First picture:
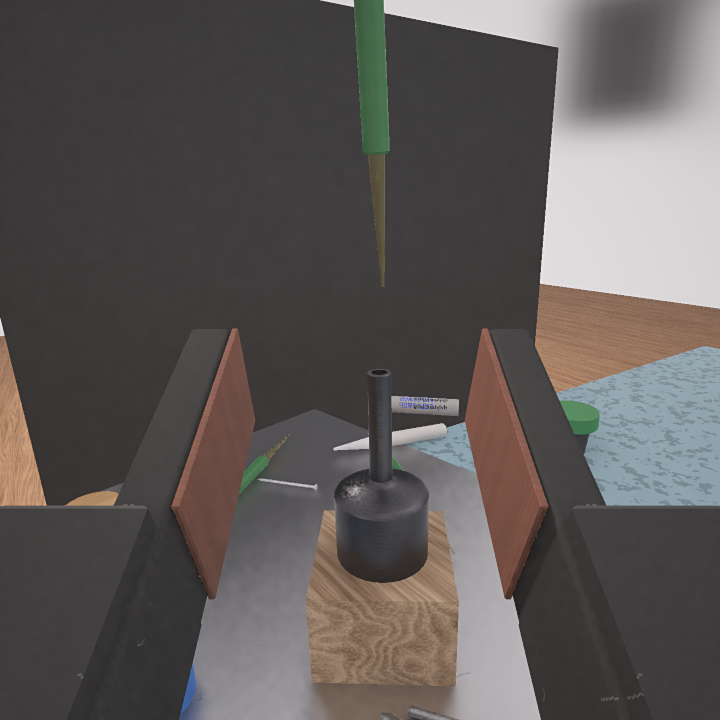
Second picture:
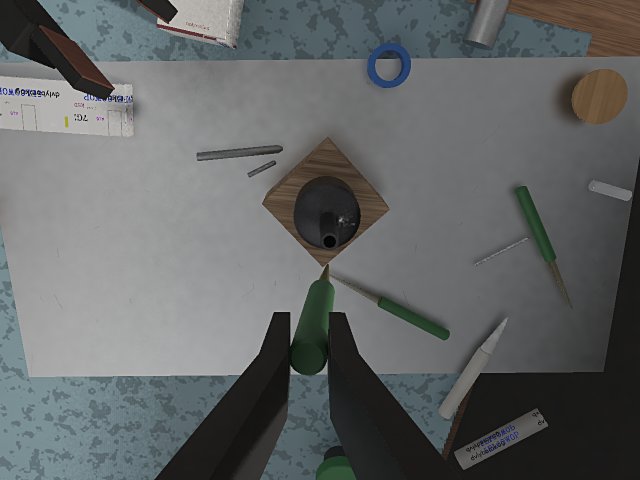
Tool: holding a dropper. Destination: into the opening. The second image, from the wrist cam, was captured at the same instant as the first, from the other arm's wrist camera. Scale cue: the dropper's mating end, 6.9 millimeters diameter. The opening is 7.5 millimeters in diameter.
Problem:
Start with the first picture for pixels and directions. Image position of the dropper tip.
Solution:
[383, 286]

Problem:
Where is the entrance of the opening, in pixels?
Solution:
[379, 372]

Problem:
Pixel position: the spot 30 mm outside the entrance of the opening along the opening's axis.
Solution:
[378, 309]

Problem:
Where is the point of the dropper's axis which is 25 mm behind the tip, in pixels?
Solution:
[380, 229]

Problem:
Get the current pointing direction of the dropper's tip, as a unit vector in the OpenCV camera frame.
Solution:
[0.07, 0.90, 0.42]

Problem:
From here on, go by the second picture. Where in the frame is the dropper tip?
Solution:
[327, 265]

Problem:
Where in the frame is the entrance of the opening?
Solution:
[329, 241]

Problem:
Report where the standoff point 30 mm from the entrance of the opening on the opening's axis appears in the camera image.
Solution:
[331, 257]

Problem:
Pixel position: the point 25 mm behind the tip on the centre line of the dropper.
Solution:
[325, 275]

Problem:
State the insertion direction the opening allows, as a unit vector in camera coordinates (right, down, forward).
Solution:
[0.00, -0.28, 0.96]

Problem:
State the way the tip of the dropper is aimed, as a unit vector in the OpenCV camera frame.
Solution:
[0.07, -0.16, 0.98]

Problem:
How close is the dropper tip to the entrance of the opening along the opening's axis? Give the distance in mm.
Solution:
40.4 mm

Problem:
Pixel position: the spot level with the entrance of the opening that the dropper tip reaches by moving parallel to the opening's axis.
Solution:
[325, 243]

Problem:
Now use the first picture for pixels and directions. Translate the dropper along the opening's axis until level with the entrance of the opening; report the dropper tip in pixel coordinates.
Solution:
[384, 372]

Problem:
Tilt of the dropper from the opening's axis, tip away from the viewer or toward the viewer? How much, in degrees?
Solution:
away, 8°

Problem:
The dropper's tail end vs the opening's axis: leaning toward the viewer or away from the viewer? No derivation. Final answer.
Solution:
toward

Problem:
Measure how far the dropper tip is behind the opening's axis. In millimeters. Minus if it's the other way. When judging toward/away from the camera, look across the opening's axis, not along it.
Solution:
-0.7

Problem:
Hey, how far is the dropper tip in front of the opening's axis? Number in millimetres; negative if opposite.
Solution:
0.7

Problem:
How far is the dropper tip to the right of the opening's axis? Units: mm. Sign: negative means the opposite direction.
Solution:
2.4

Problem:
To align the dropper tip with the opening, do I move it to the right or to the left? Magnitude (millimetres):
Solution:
left, 2.4 mm

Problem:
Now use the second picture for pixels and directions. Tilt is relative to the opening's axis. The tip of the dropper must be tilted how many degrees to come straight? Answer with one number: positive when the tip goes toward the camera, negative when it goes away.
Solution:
+7°

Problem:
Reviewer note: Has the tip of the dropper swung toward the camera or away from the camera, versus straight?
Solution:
The tip has swung 7° away from the camera.
